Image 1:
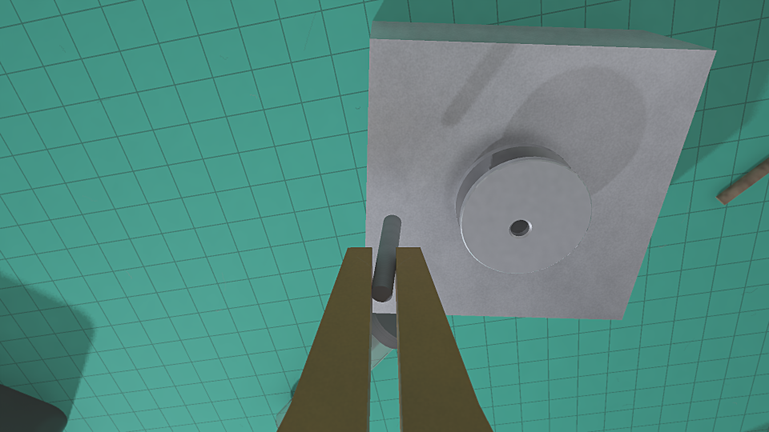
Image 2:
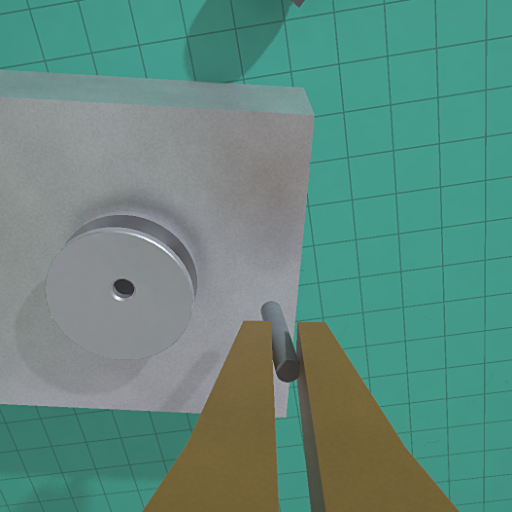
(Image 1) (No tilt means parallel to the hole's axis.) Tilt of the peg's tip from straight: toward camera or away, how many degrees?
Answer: Toward, 4°

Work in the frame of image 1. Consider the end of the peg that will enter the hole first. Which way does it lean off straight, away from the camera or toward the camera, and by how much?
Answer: Toward the camera, 4°

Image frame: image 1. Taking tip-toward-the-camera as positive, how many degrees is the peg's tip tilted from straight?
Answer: 4 degrees

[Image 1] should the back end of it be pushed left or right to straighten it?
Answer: right

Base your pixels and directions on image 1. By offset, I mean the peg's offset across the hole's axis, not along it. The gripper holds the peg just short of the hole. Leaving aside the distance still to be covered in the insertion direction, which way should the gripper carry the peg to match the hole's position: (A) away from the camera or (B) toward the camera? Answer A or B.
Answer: A

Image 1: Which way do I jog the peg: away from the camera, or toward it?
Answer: away

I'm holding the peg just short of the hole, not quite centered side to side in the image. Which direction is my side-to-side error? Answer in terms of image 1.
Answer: Leftward.

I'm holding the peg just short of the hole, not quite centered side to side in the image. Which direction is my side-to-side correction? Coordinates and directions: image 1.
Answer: Rightward.

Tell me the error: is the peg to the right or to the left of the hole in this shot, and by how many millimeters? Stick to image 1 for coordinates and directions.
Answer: To the left, 40 millimeters
